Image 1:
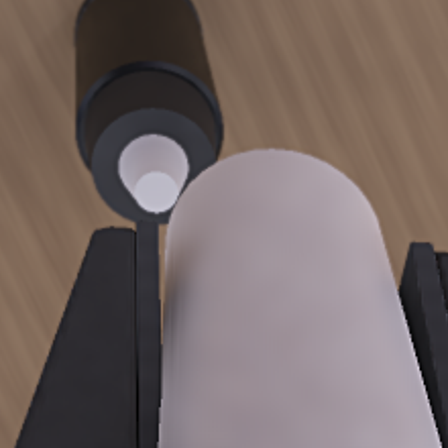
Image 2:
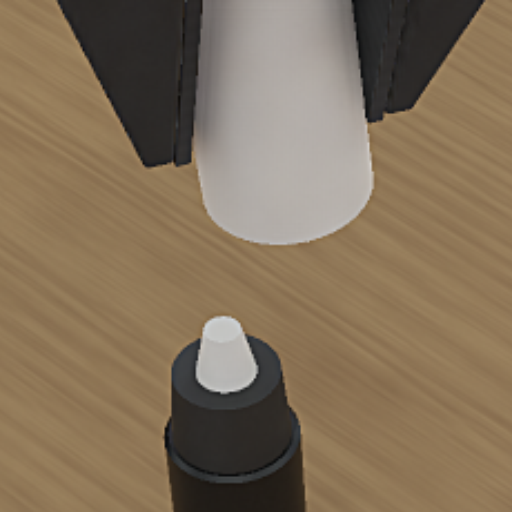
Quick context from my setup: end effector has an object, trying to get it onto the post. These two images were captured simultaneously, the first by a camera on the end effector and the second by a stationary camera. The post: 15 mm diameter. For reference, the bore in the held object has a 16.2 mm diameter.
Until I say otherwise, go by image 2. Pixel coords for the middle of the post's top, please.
(222, 329)

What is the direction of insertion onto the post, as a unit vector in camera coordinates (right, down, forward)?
[-0.01, 0.63, 0.77]

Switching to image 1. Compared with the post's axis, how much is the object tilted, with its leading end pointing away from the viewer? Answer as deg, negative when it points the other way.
1.4

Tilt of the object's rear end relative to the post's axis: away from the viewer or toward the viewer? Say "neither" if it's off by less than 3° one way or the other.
neither

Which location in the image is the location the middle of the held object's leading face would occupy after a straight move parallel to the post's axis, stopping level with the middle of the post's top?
(253, 178)

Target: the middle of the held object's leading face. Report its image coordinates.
(273, 249)

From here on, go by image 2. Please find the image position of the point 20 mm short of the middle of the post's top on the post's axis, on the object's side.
(210, 200)

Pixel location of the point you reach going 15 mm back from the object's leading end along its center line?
(272, 85)

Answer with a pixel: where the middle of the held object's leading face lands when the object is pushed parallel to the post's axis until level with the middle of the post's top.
(295, 298)

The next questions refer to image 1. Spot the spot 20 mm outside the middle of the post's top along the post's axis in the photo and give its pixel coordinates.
(166, 277)

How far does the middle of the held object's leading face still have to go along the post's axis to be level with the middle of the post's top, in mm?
17.2 mm

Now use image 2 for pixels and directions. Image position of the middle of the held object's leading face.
(288, 188)

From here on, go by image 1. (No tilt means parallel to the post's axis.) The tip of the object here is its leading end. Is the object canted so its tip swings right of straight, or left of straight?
Right

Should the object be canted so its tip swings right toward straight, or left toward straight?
Left

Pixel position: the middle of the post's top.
(156, 192)

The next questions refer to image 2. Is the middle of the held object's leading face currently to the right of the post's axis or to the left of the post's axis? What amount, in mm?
9.0 mm right

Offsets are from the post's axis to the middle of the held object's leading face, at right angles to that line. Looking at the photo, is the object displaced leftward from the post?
No

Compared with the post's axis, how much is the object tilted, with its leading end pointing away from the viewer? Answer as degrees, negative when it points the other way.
0.5
